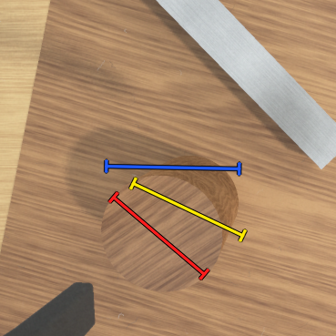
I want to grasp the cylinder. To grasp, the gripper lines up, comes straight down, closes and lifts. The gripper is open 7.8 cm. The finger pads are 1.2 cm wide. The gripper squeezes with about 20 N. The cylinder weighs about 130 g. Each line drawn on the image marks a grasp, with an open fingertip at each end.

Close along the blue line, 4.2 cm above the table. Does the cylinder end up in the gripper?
No
